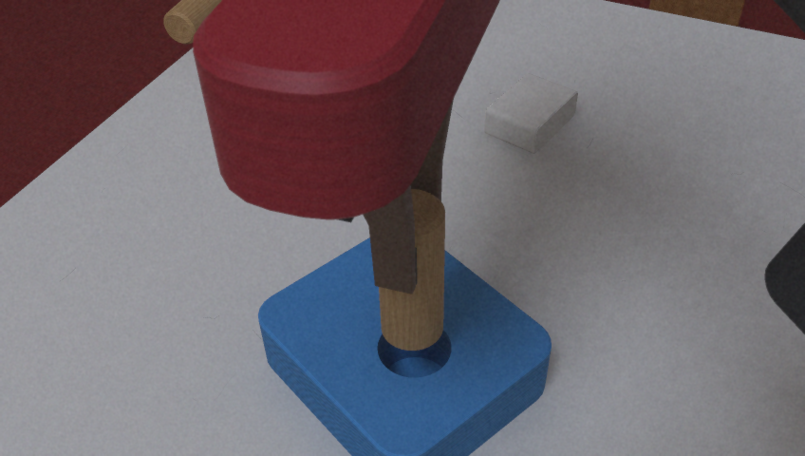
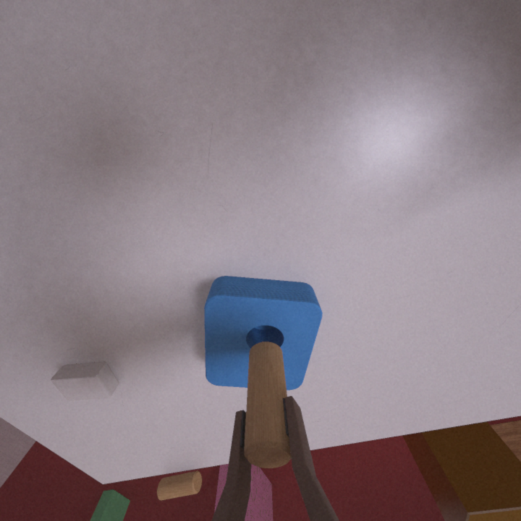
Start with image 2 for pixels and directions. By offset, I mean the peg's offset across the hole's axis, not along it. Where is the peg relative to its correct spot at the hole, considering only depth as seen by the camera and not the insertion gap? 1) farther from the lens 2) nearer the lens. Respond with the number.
1

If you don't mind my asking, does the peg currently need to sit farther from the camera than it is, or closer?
closer

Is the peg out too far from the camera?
Yes
